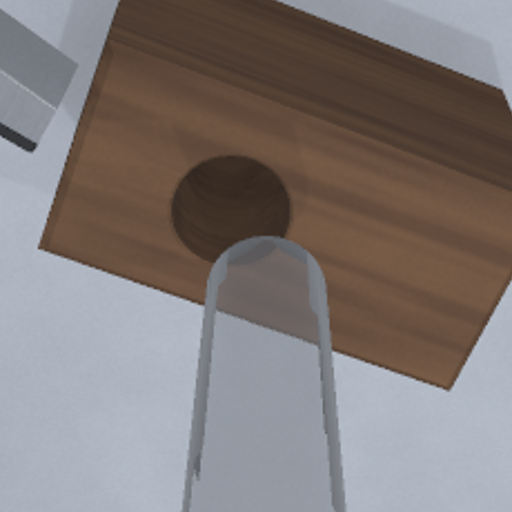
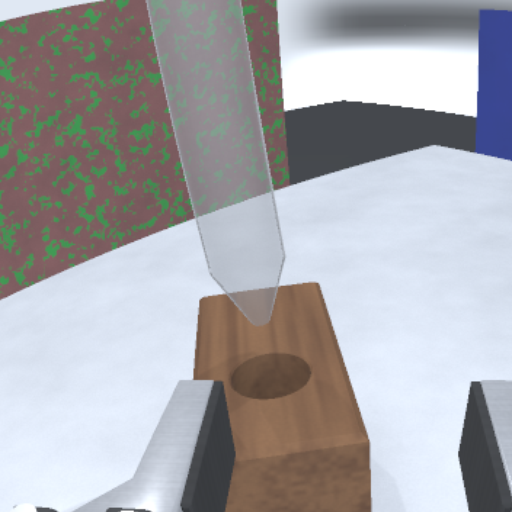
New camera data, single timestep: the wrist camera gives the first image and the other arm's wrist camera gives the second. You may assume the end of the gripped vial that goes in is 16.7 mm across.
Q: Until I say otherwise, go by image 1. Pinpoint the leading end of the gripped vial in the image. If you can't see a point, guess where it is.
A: (266, 253)
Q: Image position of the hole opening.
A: (231, 213)
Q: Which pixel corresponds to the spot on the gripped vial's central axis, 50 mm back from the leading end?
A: (265, 409)
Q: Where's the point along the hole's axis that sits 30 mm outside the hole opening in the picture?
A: (226, 306)
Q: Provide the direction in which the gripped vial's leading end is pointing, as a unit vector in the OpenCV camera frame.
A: [0.02, -0.47, 0.88]
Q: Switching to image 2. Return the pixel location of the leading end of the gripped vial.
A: (260, 320)
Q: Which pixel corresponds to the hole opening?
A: (270, 373)
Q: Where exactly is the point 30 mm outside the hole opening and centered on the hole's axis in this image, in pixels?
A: (254, 252)
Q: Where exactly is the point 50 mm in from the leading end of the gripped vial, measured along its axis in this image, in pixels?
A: (213, 103)
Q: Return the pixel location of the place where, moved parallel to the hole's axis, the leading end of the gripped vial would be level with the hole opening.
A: (266, 360)
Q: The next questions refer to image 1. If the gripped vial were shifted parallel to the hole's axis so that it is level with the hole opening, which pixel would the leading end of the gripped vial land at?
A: (266, 222)
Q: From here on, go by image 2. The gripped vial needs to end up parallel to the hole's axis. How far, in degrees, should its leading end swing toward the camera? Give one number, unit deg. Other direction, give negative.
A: 2
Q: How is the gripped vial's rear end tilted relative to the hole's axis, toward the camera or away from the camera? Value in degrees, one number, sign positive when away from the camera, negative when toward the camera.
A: -2
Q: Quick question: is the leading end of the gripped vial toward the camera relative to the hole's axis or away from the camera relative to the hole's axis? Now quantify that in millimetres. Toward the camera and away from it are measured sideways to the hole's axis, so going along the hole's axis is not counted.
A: away, 5.7 mm
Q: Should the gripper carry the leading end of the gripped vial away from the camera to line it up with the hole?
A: no
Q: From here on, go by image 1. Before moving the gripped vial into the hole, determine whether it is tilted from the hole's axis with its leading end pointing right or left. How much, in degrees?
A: 0°
